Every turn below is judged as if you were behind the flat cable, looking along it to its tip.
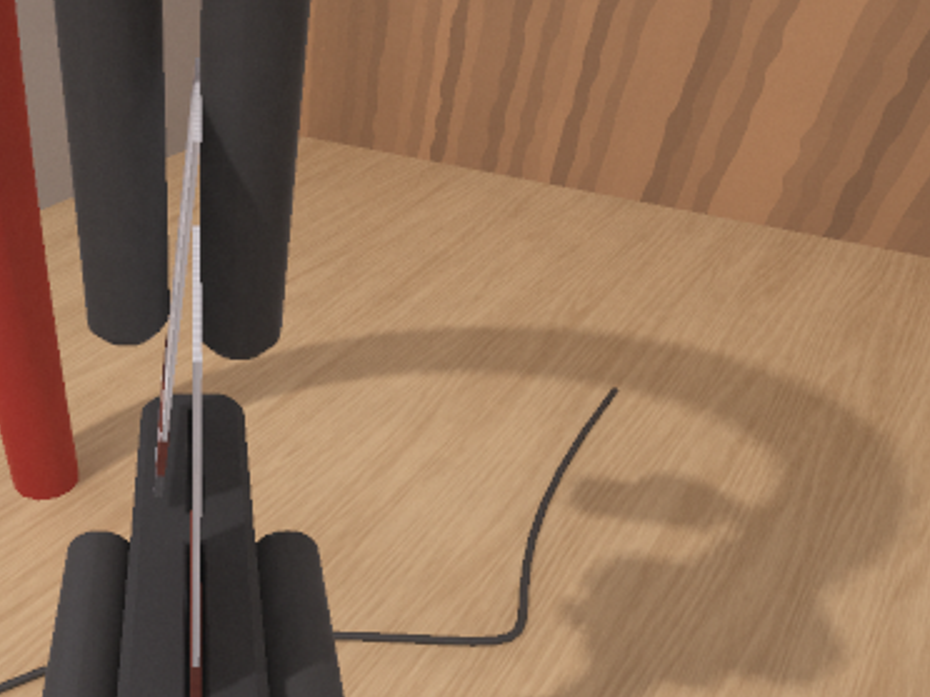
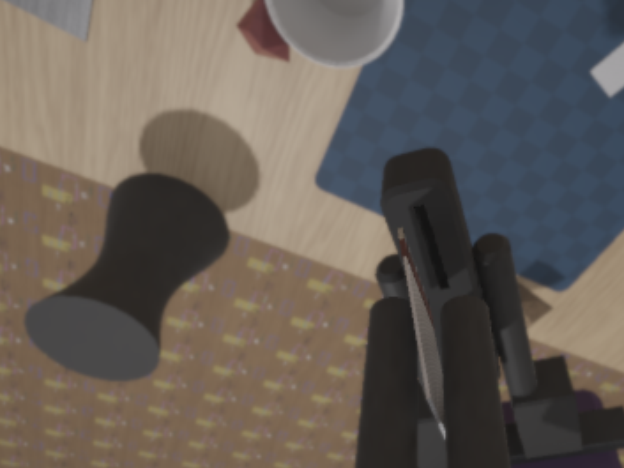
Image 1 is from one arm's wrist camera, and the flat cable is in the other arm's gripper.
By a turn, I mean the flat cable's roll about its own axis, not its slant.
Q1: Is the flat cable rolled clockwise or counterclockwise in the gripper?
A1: Counterclockwise
